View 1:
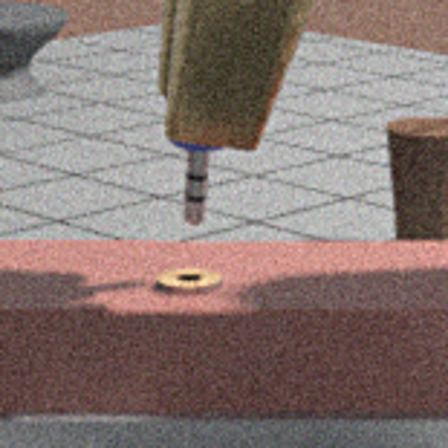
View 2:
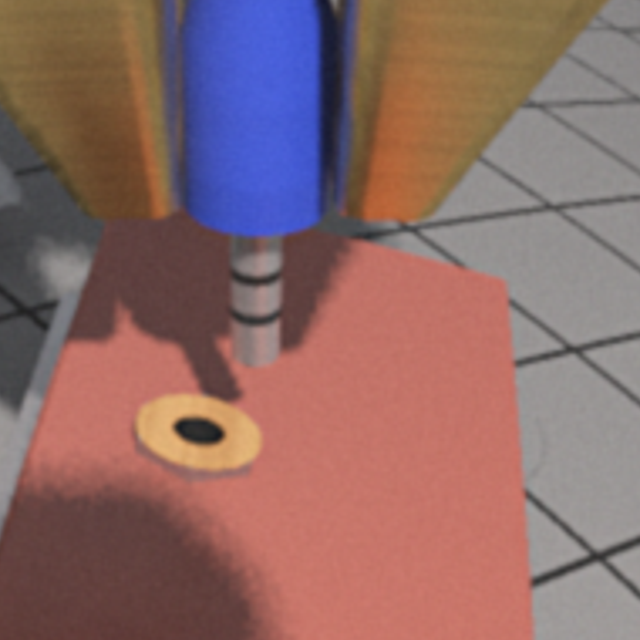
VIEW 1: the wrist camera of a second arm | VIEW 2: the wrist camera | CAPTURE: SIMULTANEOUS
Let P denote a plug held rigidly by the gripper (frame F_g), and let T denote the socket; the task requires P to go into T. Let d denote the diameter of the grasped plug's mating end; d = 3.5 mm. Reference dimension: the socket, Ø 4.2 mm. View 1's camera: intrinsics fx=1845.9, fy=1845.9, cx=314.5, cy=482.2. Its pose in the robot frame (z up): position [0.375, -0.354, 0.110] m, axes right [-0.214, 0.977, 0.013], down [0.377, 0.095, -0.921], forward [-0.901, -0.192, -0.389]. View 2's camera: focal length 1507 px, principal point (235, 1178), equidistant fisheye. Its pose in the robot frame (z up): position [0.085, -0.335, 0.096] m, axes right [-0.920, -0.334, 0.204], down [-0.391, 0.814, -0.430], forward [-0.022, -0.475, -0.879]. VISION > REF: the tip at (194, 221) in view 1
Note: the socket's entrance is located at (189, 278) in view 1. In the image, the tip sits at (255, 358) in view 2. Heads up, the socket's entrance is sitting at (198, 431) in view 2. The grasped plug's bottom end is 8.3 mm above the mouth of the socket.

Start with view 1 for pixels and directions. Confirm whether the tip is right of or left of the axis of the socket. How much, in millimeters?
right, 1 mm
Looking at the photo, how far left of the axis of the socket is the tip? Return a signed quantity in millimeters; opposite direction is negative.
-1
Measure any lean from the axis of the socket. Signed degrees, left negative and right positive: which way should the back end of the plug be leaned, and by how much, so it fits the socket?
-4°
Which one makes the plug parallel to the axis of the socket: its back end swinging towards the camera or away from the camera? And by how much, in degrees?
away, 12 degrees
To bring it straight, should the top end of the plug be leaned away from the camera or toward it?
Lean it 12 degrees away from the camera.
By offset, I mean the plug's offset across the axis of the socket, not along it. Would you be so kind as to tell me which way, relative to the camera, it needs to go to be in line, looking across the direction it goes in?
Toward the camera
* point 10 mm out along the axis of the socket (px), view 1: (188, 215)
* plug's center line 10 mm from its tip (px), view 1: (197, 162)
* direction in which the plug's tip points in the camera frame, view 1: [-0.09, 0.82, 0.56]
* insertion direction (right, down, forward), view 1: [-0.01, 0.92, 0.39]
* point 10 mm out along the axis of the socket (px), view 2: (224, 326)
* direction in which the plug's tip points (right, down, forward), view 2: [0.00, 0.39, 0.92]
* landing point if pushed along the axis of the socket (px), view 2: (232, 443)
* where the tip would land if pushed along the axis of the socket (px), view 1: (194, 273)
